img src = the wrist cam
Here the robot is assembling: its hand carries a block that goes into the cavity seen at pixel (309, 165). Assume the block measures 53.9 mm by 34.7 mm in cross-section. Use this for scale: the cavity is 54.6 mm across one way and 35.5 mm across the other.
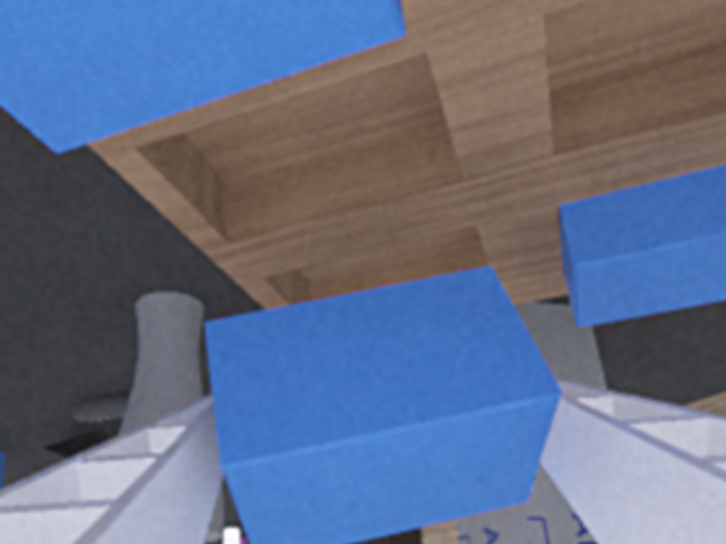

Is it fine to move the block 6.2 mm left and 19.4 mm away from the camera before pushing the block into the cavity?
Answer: Not yet. That move goes the wrong way. Tilt the block's tail end 9.0 degrees left and 18.9 degrees away from the camera, pivoting on its leading end. Turn it 18.5 degrees counterclockwise, as seen from its tail end. Shift the block 6.2 mm left and 19.4 mm towards the camera. Then push it straight in.
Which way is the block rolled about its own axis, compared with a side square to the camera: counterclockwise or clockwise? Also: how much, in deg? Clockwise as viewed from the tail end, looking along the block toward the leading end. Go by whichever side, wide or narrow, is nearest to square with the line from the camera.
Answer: Clockwise, 8.6 degrees
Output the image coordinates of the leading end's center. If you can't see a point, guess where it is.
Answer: (354, 353)
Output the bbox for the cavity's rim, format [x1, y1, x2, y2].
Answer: [134, 52, 463, 242]
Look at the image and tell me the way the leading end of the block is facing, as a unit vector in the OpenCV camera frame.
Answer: [-0.21, -0.73, 0.65]
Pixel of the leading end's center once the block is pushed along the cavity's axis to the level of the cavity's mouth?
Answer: (343, 219)
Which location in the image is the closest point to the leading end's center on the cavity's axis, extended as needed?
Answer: (318, 313)
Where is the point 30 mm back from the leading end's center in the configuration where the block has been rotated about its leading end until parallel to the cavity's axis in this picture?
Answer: (366, 501)
